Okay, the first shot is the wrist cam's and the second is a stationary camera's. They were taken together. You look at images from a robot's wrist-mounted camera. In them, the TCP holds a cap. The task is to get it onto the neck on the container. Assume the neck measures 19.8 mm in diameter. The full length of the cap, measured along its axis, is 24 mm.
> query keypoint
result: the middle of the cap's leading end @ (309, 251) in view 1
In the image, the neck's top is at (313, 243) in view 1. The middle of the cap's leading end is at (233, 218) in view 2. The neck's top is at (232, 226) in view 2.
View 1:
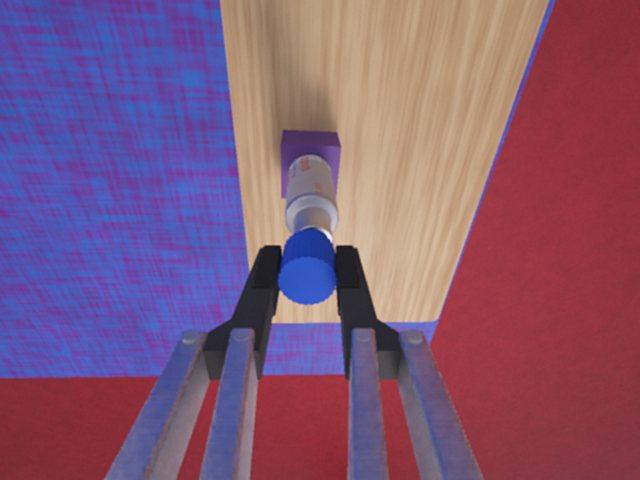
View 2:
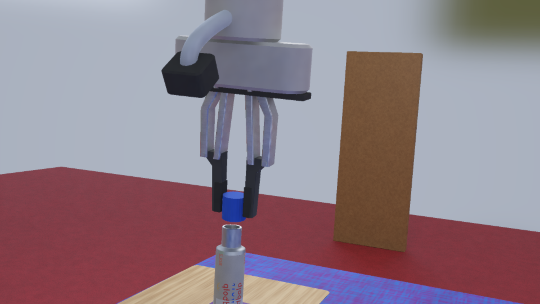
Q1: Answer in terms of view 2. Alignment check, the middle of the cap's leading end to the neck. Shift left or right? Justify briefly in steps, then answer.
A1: Leading end at (233, 218), neck at (232, 226)
Gap along the axis ≈ 9.4 mm
Pushed straight on, it lands at (233, 227)
Its miss has a component of 1.2 px right
Scale that way ≈ 1.0 px/mm
Offset = 1.2 / 1.0 = 1.2 mm
=> left
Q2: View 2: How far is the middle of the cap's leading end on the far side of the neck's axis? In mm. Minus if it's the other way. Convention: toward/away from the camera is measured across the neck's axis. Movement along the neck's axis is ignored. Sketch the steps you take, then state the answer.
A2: View 2: leading end at (233, 218), neck at (232, 226)
View 1: leading end at (309, 251), neck at (313, 243)
Let g be the gap along the axis, d the offset away from view 2's camera, and s the offset to the right in view 2
s ≈ 1.2 mm
In view 2 it looks 8.6 mm out along the axis: 0.97 g + 0.24 d = 8.6
In view 1 it looks 4.1 mm out along the axis: 0.58 g + 0.75 d + 0.31 s = 4.1
Solving: g = 9.4 mm, d = -2.3 mm
=> -2.3
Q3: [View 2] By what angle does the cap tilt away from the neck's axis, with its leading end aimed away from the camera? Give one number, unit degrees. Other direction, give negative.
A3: 7
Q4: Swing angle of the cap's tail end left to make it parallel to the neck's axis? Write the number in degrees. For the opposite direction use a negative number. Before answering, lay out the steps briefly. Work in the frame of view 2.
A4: Leading end at (233, 218)
20 mm back along its center line: (234, 198)
If it were straight, that would be at (234, 198)
The difference has a component of 0.1 px left
At about 1.01 px/mm, that's 0.1 / 1.01 = 0.1 mm
Its tail end leans asin(0.1 / 20) = 0° that way
=> 0
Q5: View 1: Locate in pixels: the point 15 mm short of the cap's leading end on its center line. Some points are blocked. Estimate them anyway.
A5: (308, 269)
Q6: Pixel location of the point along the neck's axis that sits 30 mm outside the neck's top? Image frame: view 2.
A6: (233, 197)
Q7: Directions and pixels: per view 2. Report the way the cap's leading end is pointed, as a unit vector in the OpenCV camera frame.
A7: [-0.06, 0.97, 0.22]
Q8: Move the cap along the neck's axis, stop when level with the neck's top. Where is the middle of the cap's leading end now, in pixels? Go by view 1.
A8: (308, 240)
